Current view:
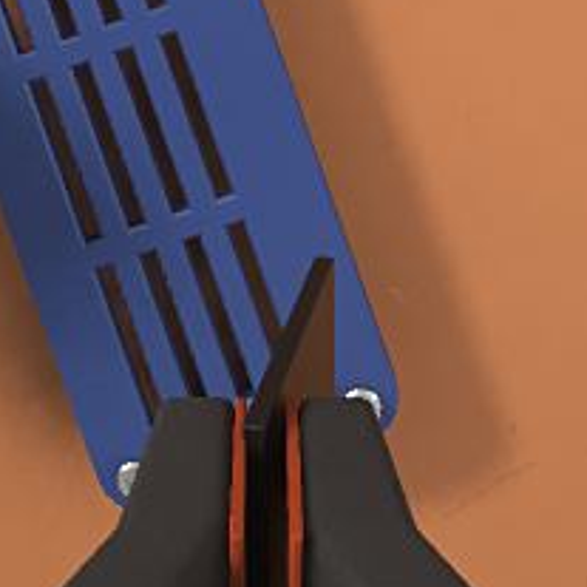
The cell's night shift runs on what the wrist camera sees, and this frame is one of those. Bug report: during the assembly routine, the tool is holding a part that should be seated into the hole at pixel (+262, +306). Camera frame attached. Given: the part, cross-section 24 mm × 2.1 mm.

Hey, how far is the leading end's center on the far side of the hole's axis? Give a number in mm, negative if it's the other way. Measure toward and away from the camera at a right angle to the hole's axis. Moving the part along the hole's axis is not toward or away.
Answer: -13

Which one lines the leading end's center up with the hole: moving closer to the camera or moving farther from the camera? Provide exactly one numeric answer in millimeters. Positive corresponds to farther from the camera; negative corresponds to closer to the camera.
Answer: 13

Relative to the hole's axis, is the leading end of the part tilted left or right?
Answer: Right

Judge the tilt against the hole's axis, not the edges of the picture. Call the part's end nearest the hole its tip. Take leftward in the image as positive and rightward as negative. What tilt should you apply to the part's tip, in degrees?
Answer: 10°

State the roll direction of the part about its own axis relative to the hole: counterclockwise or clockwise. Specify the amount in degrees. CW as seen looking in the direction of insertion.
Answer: 19° clockwise

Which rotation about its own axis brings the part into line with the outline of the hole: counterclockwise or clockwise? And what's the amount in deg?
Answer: 19° counterclockwise

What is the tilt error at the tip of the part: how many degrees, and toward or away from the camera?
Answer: 6° toward the camera

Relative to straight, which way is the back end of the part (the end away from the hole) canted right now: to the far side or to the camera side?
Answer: Far side
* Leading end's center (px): [326, 357]
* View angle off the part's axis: 33°
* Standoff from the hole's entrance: 41 mm
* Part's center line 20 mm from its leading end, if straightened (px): [324, 454]
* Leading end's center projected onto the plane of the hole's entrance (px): [329, 220]
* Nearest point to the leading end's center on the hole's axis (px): [242, 466]
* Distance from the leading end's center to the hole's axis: 16 mm
